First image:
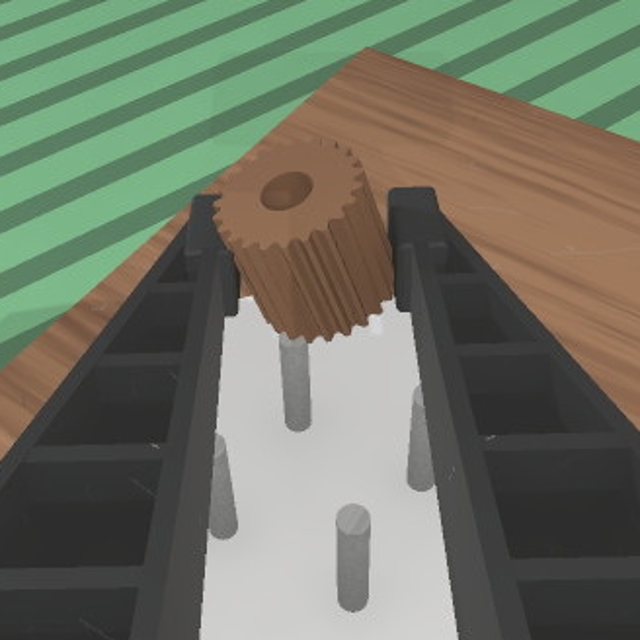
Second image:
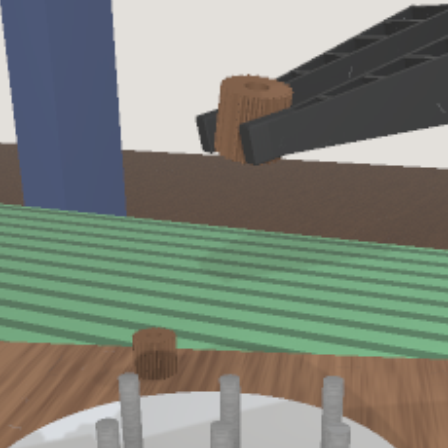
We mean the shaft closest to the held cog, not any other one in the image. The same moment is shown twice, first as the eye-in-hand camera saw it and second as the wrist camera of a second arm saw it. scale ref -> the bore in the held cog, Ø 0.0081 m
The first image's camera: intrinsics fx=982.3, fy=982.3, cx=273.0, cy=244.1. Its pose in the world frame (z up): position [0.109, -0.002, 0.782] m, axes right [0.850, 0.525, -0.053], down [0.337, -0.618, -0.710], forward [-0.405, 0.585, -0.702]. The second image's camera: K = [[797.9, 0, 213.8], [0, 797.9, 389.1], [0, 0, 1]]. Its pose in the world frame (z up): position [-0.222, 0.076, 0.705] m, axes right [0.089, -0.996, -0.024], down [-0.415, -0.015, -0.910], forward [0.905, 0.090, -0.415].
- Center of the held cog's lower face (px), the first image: (328, 285)
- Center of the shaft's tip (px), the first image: (353, 519)
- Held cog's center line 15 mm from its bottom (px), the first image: (299, 220)
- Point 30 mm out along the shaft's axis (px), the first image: (354, 443)
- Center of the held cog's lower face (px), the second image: (248, 150)
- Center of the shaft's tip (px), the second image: (229, 378)
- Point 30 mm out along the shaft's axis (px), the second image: (228, 303)
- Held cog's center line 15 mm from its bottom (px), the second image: (254, 106)
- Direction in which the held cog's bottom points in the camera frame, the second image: [-0.10, 0.78, 0.62]
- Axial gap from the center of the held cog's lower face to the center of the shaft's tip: 84.0 mm
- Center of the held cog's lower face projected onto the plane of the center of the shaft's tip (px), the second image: (249, 379)
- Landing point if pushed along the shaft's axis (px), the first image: (333, 544)
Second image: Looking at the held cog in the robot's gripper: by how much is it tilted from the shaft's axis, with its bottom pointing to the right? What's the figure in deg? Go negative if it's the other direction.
-7
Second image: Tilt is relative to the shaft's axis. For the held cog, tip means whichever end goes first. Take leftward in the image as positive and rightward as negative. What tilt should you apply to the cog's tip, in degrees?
-7°
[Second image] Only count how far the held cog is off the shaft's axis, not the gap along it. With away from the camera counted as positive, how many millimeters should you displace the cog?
1.3 mm
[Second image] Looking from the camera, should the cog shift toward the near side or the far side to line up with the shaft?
Far side
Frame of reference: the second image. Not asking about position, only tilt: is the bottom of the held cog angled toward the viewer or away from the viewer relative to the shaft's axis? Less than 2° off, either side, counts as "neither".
Away
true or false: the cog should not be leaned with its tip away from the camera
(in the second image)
true
